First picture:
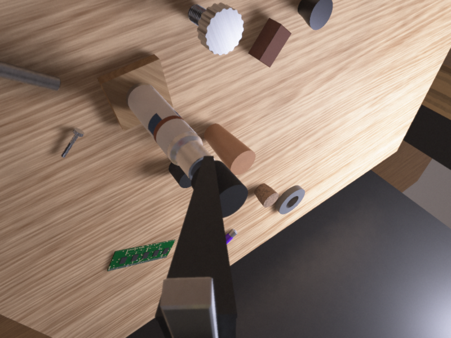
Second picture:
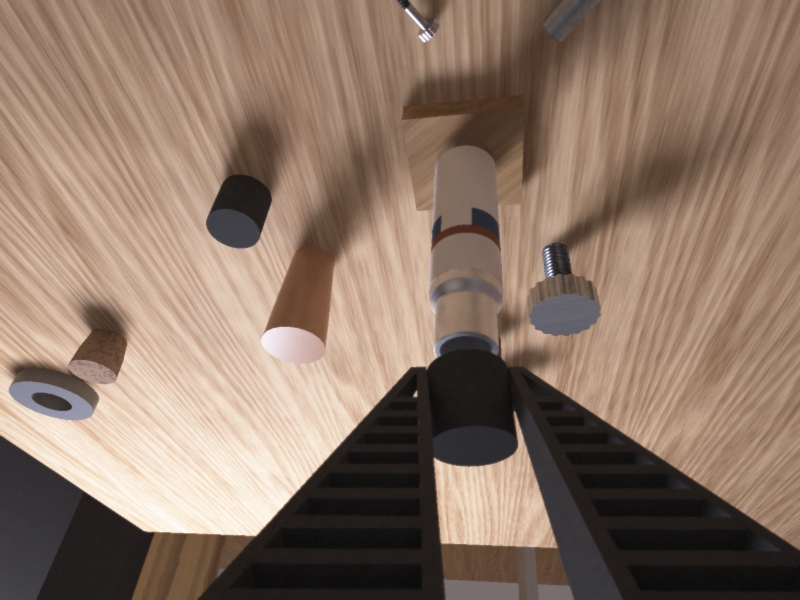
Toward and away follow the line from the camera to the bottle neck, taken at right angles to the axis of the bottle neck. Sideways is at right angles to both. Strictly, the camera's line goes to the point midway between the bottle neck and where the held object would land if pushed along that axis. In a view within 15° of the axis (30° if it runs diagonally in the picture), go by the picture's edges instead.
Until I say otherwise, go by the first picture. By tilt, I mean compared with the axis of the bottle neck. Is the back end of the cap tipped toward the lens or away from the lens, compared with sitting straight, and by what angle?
Toward the lens, 4°

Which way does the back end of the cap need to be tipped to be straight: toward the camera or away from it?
The back end needs to be tipped away from the camera.

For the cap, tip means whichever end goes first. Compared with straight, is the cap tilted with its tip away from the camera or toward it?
It's tilted with its tip away from the camera.
